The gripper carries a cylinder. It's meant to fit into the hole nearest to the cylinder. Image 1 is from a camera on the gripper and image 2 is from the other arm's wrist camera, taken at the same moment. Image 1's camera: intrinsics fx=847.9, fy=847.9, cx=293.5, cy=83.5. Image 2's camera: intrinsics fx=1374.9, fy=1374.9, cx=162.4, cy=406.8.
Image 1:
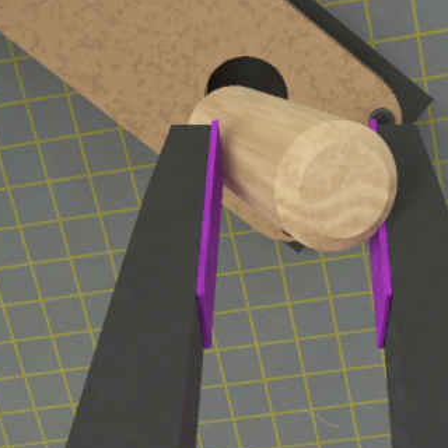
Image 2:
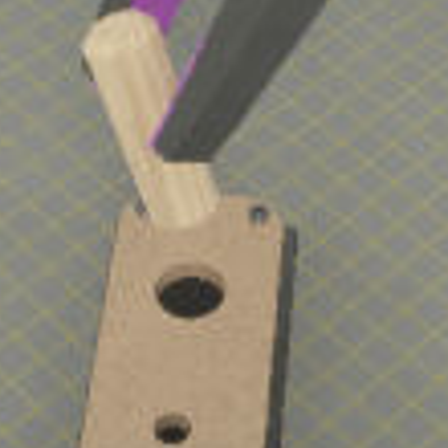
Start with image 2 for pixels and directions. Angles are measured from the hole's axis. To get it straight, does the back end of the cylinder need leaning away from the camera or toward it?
Toward the camera
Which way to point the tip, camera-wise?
Away from the camera.
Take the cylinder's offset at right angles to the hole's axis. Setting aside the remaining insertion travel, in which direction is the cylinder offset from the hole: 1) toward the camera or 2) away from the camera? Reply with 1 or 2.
1
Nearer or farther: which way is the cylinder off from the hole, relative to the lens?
Nearer
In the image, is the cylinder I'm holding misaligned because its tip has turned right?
Yes
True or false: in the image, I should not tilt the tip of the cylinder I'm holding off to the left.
False
